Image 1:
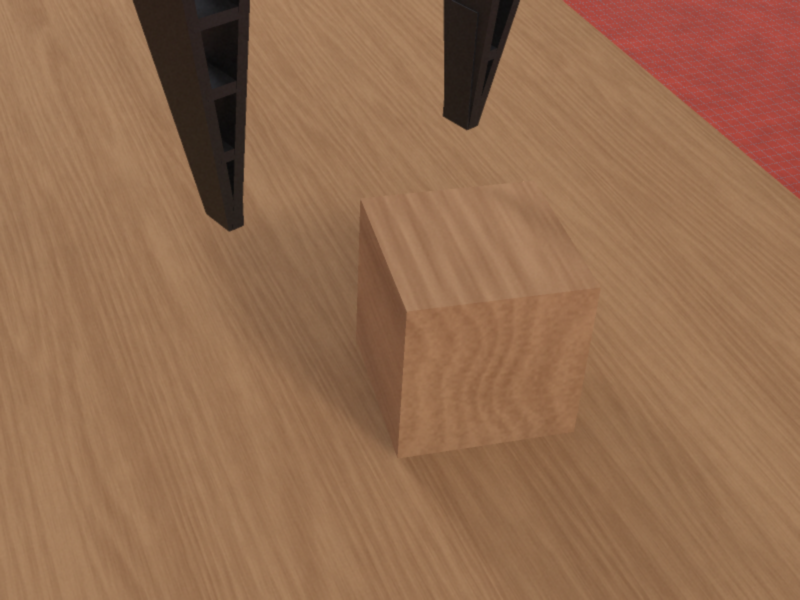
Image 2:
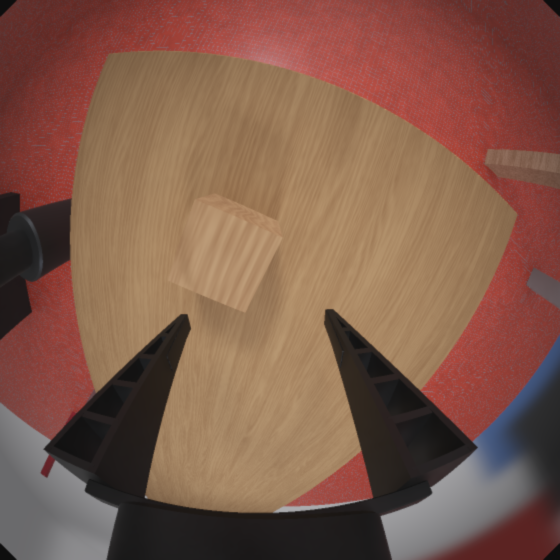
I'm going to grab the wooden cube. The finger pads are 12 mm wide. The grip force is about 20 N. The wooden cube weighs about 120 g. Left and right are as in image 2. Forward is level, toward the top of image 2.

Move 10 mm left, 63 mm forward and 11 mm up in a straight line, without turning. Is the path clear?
Yes.
